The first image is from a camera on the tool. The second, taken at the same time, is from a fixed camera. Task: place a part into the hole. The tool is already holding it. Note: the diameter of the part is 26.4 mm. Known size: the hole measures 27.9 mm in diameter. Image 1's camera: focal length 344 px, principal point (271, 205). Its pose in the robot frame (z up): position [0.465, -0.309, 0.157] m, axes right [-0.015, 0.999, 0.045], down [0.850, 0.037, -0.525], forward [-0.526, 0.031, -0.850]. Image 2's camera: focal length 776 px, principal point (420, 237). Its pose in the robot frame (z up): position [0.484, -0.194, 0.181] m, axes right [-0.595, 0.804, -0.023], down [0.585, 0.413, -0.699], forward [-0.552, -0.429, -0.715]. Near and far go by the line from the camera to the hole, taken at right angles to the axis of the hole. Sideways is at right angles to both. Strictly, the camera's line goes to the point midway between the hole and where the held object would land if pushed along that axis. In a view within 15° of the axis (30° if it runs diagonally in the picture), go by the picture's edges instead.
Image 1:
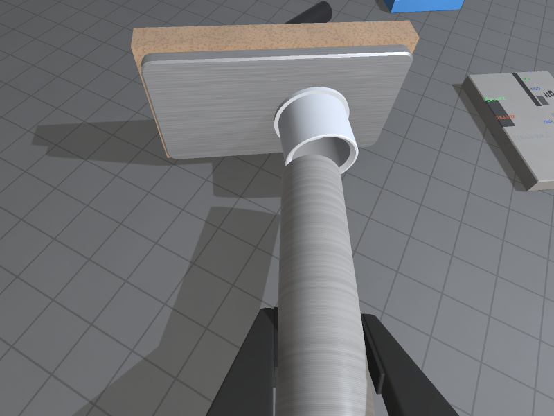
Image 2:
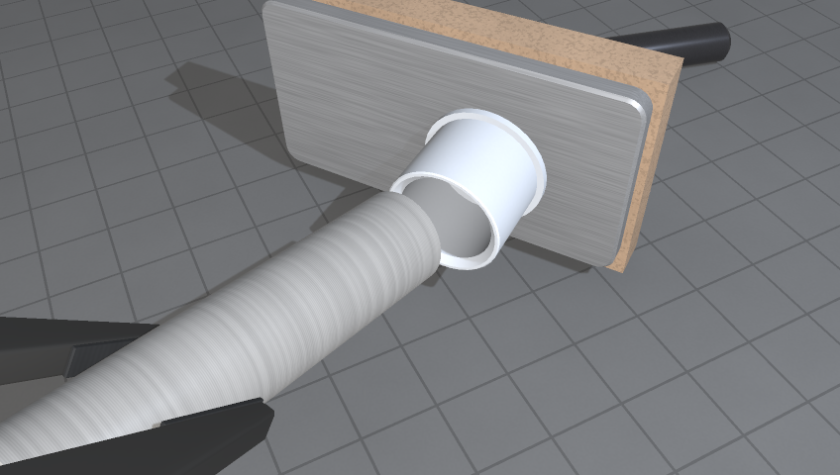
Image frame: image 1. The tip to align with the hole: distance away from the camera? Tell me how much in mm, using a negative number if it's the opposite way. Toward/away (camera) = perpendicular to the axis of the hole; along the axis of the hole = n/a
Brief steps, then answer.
Image 1: tip at (310, 177), hole at (321, 160)
Image 2: tip at (401, 236), hole at (441, 223)
Let g be the gap along the axis, d the offset away from image 1's camera, and s the offset to the right in image 1
s ≈ -6.6 mm
In image 1 it looks 6.1 mm out along the axis: 0.8 g + 0.6 d + 0.02 s = 6.1
In image 2 it looks -6.6 mm across the axis (right is positive): 0.67 d + 0.74 s = -6.6
Solving: g = 9.7 mm, d = -2.6 mm
Answer: 2.6
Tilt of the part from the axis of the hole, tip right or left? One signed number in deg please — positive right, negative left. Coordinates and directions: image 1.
6
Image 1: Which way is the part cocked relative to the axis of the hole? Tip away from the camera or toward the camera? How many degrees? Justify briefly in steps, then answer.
If it were straight, the part would be seen about 55° from end-on
It's seen about 43° from end-on
Its rear end leans 55 - 43 = 12° toward the camera, so its tip points away from the camera
Answer: Away, 12°
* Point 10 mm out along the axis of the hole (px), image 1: (326, 177)
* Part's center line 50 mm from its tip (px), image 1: (316, 274)
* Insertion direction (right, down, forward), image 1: [-0.12, -0.85, 0.52]
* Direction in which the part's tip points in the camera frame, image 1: [0.04, -0.74, 0.67]
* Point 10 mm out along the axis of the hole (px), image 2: (424, 247)
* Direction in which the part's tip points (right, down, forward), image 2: [0.61, -0.43, 0.66]
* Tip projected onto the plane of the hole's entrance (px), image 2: (418, 214)
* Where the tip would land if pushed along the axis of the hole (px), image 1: (307, 160)
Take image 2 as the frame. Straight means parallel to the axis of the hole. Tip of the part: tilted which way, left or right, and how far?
13° to the right
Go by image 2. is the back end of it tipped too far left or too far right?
left
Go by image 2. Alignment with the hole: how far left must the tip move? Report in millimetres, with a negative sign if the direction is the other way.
-6.5
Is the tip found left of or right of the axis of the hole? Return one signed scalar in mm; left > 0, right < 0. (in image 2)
6.5
